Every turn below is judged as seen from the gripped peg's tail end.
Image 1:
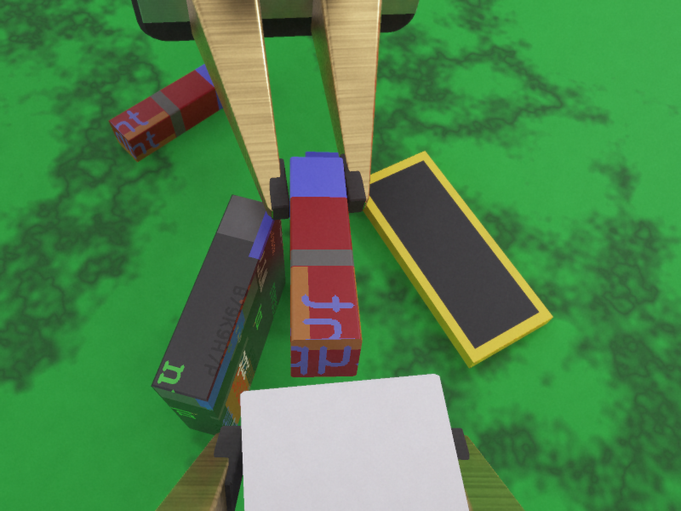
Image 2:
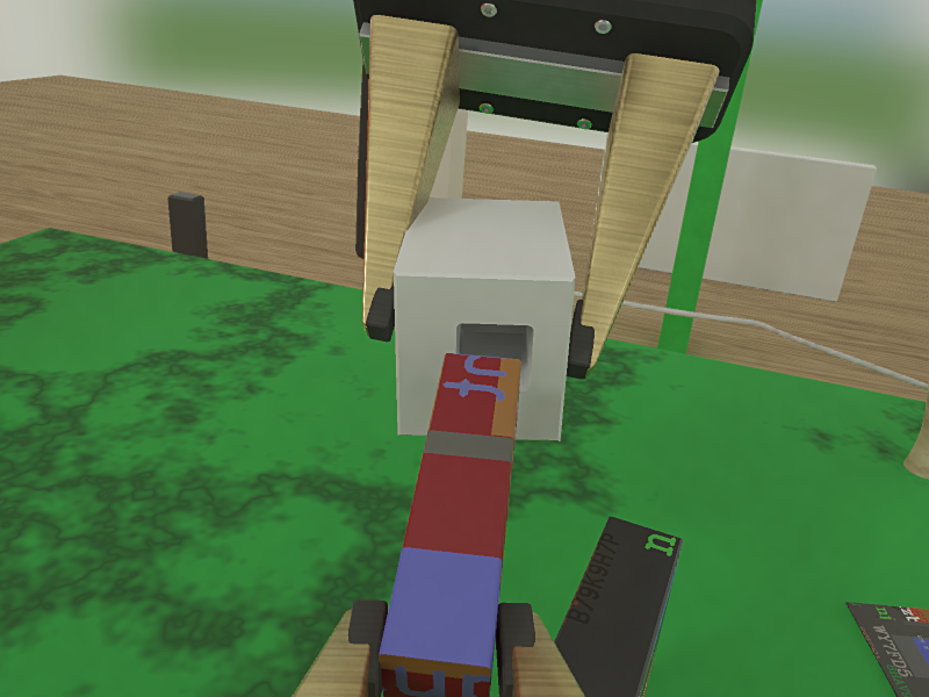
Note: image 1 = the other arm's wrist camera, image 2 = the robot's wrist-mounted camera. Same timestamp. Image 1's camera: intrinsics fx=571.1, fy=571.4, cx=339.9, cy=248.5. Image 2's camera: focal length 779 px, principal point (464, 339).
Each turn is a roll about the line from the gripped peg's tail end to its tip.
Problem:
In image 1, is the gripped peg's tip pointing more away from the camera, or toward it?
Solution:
toward
